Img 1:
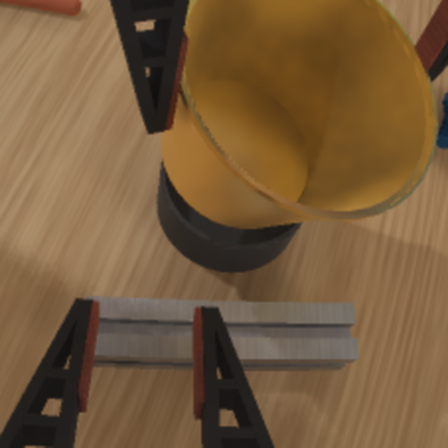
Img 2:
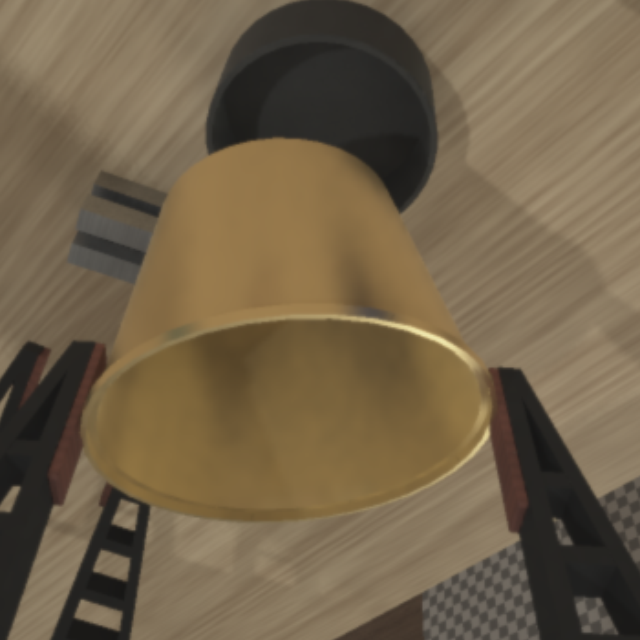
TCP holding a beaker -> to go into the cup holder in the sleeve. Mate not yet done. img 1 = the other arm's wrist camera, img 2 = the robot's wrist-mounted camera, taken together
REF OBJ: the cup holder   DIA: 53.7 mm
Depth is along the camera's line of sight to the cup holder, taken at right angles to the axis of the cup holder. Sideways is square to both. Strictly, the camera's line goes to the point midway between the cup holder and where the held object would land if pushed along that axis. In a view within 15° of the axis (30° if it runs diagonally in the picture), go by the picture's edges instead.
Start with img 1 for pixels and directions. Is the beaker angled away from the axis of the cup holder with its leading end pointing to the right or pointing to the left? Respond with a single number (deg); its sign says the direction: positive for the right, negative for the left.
-14
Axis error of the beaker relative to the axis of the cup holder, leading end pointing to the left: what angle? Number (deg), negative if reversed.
14
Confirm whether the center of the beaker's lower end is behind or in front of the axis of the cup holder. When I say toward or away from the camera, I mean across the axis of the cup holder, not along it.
in front
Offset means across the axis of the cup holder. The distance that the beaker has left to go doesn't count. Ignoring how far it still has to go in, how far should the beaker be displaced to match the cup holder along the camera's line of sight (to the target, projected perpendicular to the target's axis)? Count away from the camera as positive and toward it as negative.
+8.4 mm
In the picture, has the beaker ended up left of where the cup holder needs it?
Yes
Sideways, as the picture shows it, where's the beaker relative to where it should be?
Too far left
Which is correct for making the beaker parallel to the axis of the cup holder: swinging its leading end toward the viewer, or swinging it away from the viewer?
toward
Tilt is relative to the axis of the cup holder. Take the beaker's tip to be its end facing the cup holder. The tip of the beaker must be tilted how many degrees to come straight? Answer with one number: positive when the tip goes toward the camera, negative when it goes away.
+4°
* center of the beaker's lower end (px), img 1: (238, 150)
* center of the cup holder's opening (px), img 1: (239, 175)
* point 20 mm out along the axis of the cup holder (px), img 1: (249, 146)
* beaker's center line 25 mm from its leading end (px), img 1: (273, 117)
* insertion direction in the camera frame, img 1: [-0.07, 0.42, 0.90]
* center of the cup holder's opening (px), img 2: (320, 145)
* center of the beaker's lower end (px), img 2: (277, 225)
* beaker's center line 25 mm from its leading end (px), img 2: (284, 317)
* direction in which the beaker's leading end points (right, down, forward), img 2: [-0.08, -0.74, 0.66]
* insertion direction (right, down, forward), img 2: [0.06, -0.58, 0.81]
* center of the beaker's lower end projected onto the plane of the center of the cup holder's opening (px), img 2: (289, 160)
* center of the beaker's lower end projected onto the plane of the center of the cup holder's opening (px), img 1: (224, 191)
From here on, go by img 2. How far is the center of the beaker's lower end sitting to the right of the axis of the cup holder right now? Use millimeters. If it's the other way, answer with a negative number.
-7.0
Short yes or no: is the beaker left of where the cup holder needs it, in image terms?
Yes
